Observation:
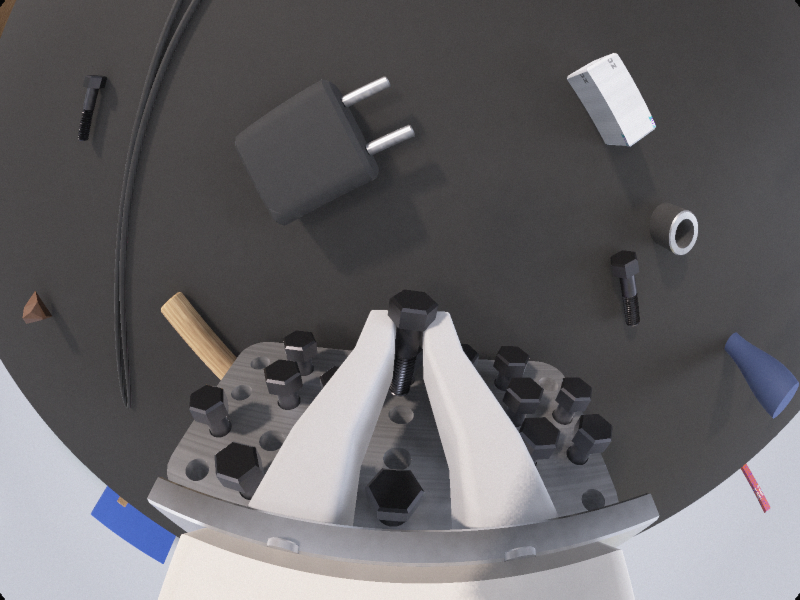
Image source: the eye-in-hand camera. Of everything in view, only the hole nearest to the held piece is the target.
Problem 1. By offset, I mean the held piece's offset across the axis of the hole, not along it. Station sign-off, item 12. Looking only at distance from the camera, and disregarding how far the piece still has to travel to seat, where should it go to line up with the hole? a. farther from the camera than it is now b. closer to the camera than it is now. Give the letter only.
b

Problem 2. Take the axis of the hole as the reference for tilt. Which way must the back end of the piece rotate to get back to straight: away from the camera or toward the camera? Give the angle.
Away from the camera, 2°

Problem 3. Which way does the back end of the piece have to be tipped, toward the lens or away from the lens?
Away from the lens

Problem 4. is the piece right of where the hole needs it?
no

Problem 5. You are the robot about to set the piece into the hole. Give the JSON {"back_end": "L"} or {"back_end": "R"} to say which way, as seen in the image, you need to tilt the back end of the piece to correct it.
{"back_end": "L"}

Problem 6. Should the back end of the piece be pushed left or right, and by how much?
Left, 5°

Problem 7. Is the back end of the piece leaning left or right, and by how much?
Right, 5°
